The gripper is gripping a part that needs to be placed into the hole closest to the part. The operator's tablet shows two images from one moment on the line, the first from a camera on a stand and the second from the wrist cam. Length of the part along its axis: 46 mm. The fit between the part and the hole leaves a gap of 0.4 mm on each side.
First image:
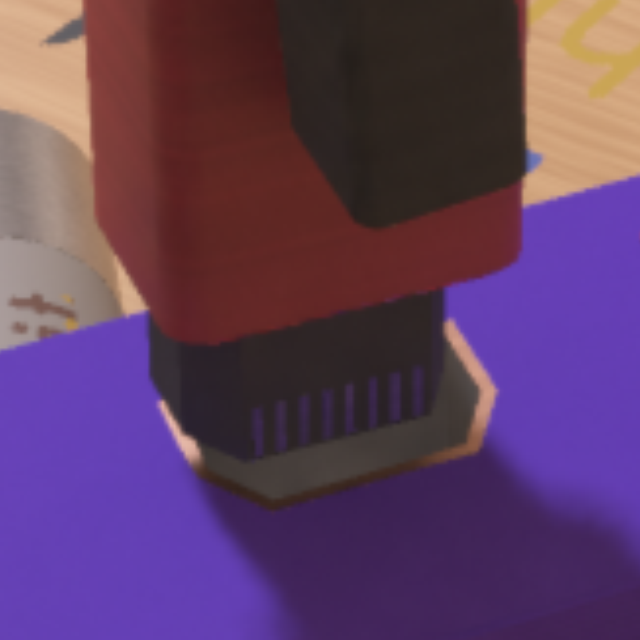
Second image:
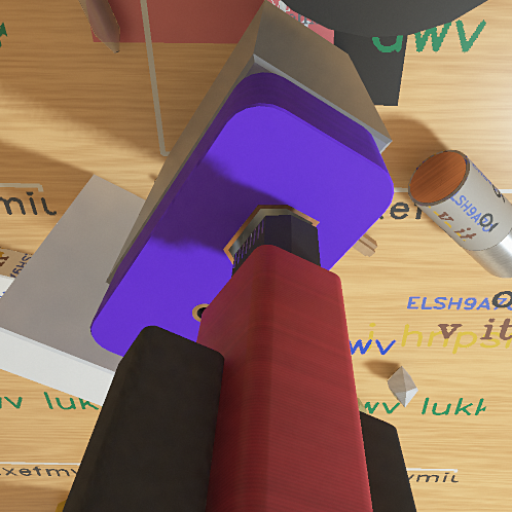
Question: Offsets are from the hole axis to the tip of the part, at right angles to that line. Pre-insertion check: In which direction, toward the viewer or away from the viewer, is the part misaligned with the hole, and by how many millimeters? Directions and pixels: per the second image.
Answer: Toward the viewer, 1.5 mm

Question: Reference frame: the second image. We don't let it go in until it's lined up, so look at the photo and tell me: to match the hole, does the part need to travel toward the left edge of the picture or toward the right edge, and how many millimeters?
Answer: Toward the left edge, 1.0 mm

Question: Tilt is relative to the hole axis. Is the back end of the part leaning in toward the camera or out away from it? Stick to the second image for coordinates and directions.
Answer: away

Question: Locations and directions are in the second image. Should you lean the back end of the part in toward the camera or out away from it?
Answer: toward

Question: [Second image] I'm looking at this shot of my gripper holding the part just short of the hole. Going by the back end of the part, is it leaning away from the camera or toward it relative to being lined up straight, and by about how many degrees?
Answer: Away from the camera, 4°
